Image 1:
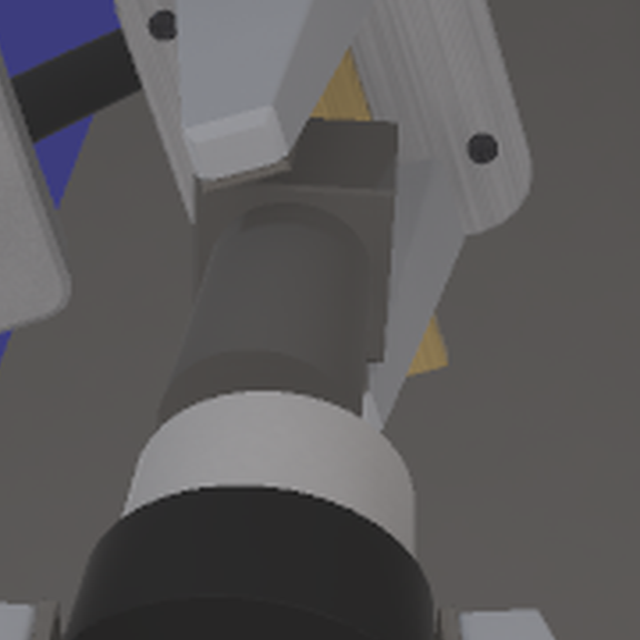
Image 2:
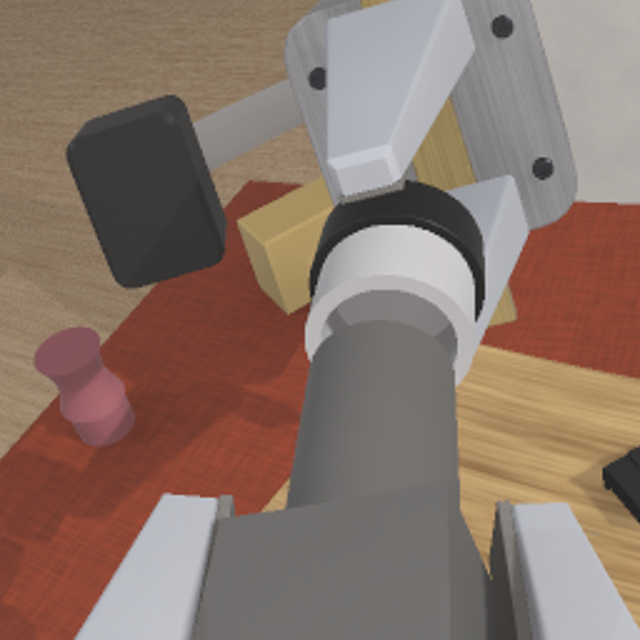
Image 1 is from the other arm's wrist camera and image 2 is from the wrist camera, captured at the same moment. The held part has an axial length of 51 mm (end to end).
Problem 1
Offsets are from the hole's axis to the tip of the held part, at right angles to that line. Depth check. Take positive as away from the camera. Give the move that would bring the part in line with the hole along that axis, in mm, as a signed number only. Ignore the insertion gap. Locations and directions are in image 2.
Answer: +2.3

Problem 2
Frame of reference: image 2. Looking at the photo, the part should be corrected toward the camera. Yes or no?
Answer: No

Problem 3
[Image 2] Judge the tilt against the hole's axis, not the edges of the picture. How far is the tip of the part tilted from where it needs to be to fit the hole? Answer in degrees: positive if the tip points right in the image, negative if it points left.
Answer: -2.7°

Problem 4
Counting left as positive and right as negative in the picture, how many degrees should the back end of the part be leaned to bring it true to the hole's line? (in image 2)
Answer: 2.7°
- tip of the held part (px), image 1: (257, 434)
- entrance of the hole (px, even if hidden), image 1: (273, 501)
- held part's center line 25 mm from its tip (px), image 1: (285, 298)
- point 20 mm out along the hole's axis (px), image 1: (292, 364)
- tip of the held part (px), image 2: (381, 378)
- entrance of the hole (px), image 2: (389, 345)
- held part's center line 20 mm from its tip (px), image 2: (374, 495)
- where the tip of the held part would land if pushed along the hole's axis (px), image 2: (388, 331)
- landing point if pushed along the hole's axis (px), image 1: (245, 505)

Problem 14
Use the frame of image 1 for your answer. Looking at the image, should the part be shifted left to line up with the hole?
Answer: No

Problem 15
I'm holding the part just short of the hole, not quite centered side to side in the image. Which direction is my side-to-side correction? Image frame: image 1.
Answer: Rightward.
